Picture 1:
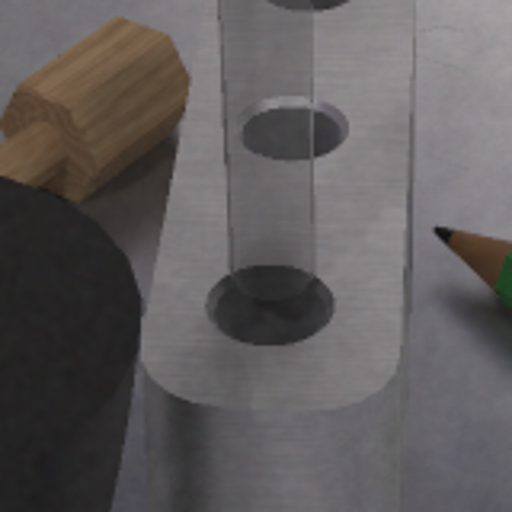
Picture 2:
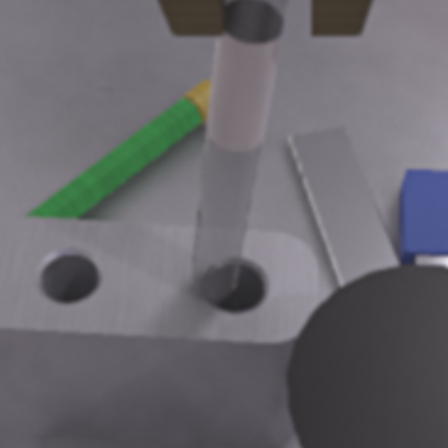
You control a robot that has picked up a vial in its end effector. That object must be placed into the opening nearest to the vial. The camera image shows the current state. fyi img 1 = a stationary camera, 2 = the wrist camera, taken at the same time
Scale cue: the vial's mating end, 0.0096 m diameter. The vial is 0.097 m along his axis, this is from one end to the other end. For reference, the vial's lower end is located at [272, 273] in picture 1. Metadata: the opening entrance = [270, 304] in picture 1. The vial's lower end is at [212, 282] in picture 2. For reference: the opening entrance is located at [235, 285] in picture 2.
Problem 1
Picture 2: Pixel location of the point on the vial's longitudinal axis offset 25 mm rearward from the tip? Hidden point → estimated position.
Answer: [223, 211]
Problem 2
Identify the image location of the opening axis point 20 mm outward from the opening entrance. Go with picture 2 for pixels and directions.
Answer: [234, 229]
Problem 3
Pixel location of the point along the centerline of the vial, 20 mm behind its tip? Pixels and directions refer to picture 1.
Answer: [268, 136]
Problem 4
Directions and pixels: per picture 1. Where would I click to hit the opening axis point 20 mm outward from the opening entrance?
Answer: [267, 154]
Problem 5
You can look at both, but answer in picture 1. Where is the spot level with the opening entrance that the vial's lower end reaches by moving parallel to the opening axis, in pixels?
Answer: [272, 278]
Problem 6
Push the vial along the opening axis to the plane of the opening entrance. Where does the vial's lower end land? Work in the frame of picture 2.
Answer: [212, 284]
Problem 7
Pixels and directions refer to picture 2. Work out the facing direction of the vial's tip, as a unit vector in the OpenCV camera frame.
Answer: [-0.16, 0.49, 0.86]
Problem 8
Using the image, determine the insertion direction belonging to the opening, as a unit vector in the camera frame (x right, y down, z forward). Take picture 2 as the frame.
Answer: [-0.06, 0.50, 0.87]
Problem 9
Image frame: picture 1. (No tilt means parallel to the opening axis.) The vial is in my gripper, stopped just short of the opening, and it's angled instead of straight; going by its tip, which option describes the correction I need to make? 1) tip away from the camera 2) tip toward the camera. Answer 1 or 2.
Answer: 2
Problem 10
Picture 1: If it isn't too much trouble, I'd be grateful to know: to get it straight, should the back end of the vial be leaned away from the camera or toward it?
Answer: Away
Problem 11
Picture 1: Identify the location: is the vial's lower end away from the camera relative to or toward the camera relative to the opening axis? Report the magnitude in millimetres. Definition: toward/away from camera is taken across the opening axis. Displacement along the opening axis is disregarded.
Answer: 5 mm away
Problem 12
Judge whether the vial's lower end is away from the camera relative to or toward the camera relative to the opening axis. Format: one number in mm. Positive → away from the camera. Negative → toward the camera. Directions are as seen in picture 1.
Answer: 5
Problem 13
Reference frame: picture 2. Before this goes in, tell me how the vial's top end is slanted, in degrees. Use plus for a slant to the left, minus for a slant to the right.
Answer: -6°
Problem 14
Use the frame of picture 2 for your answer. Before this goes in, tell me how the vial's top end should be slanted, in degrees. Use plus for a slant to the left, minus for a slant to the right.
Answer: +6°
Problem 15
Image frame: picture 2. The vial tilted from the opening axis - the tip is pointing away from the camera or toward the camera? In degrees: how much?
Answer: 1 degree away
